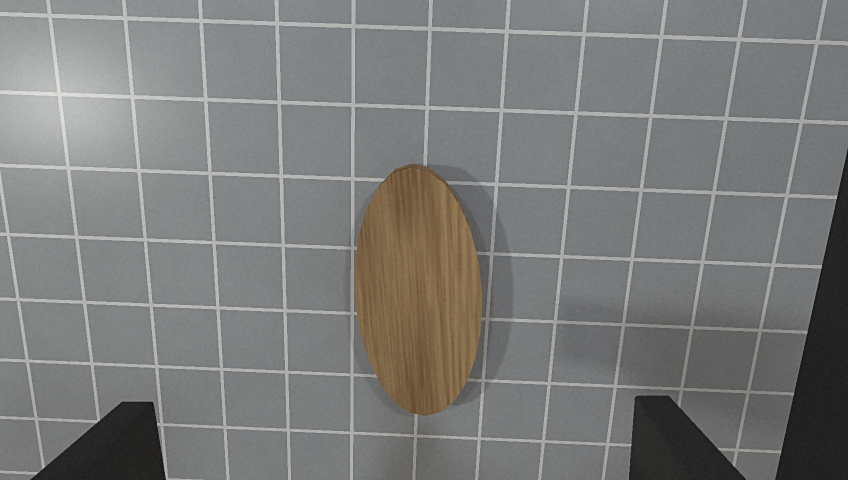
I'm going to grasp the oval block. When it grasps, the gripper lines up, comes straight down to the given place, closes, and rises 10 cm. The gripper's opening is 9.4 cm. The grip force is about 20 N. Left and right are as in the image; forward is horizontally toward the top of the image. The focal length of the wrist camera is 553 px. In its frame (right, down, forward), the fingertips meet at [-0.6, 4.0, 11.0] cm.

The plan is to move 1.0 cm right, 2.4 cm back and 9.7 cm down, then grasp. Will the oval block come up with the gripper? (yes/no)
yes

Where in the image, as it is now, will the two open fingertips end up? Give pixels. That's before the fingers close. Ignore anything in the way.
[316, 348] and [564, 344]
